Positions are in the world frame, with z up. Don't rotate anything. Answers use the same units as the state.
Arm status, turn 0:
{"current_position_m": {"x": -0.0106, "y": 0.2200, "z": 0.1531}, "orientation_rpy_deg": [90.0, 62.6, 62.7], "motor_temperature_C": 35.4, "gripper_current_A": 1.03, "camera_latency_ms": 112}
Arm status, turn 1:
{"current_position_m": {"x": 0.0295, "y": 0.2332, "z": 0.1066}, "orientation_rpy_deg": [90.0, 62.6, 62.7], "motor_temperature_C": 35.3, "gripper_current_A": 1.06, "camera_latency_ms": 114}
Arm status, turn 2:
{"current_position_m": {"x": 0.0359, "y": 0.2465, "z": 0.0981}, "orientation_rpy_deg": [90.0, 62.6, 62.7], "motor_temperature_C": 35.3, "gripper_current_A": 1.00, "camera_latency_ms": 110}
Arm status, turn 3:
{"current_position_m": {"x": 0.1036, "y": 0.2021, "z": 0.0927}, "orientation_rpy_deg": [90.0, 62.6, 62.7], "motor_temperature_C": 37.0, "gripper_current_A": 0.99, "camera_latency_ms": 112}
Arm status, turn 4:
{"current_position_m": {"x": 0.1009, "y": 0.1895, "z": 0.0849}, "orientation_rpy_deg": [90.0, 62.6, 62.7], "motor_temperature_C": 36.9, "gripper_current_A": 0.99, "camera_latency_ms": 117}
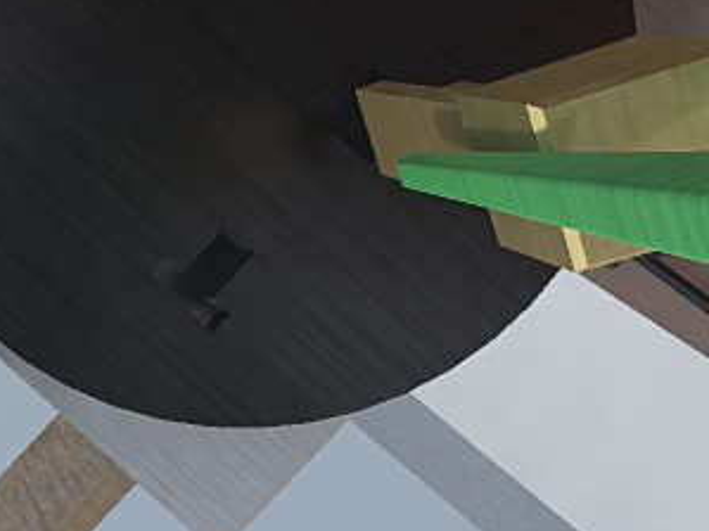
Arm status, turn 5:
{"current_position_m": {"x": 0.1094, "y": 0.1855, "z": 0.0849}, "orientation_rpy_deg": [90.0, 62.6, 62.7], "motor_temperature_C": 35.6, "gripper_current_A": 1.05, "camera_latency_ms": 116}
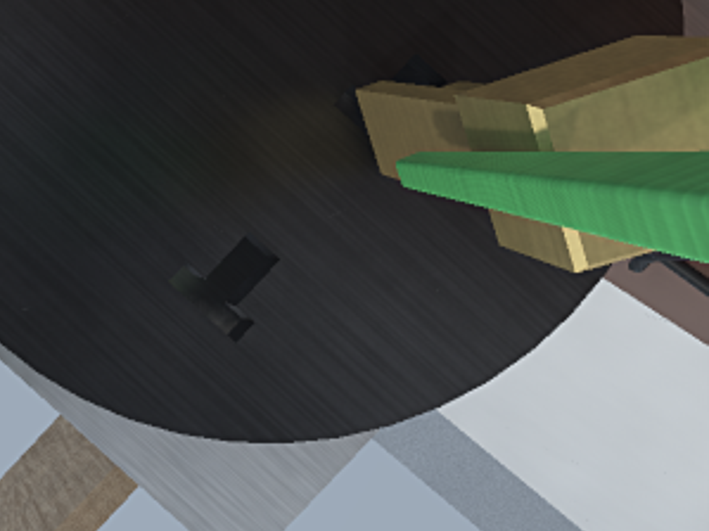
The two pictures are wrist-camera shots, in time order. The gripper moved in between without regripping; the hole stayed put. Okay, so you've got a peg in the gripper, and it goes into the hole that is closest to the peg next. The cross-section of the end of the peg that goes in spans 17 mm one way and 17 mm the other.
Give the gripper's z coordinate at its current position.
0.0849

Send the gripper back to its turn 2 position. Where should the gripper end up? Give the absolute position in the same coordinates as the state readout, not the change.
{"x": 0.0359, "y": 0.2465, "z": 0.0981}
